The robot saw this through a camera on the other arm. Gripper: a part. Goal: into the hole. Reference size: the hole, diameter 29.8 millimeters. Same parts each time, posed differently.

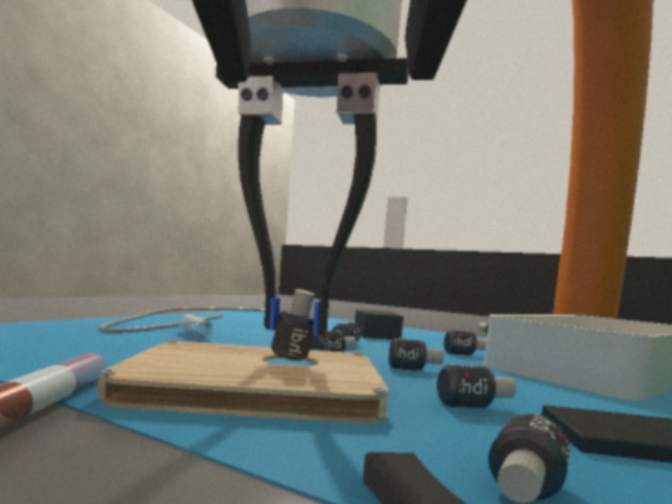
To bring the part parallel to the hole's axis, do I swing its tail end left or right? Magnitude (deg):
left, 11°
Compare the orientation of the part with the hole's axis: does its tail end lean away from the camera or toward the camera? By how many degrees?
toward, 4°
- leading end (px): [288, 355]

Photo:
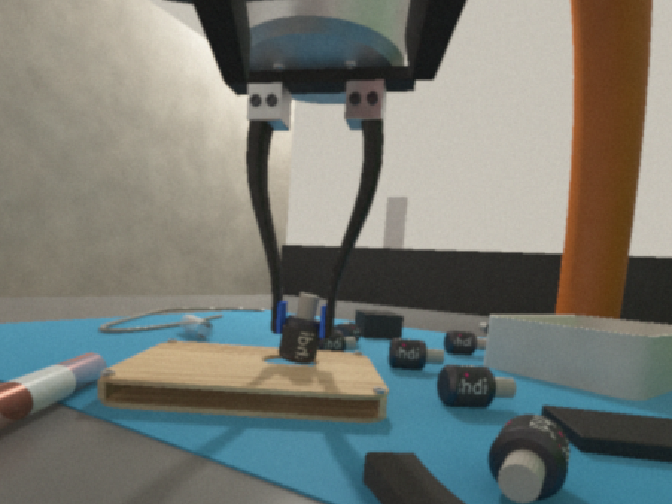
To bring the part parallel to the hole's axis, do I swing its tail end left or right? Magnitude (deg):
left, 9°
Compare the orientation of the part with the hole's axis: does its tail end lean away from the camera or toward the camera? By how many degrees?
toward, 2°
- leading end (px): [295, 359]

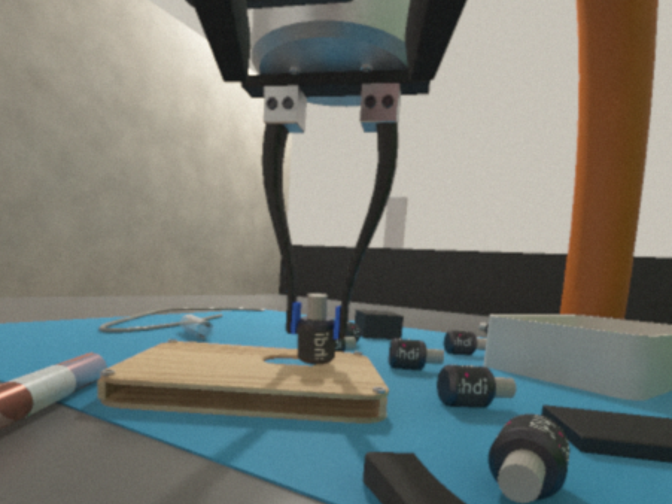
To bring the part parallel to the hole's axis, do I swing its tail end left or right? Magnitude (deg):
right, 3°
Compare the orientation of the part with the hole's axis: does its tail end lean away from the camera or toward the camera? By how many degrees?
toward, 5°
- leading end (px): [315, 360]

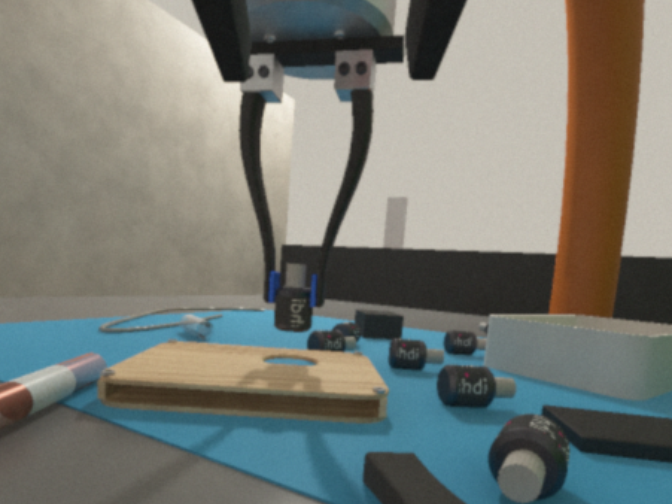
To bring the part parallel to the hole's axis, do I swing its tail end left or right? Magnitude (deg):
0°
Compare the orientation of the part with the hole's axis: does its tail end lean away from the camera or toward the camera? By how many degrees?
0°
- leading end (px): [292, 329]

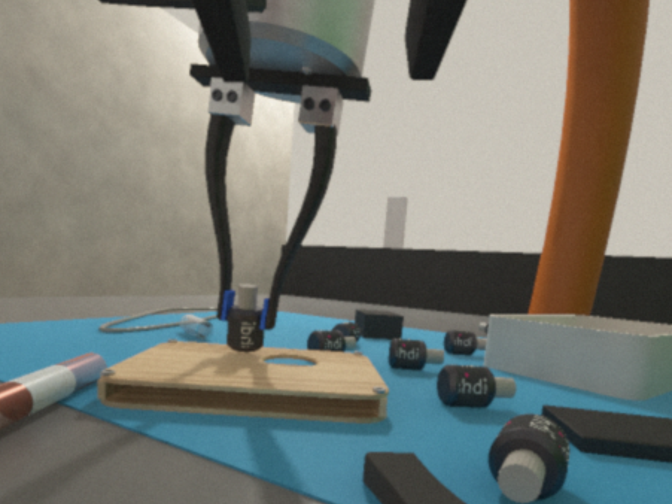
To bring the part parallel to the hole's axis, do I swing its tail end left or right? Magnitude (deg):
0°
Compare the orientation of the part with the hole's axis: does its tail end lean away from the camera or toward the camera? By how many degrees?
toward, 7°
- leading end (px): [245, 347]
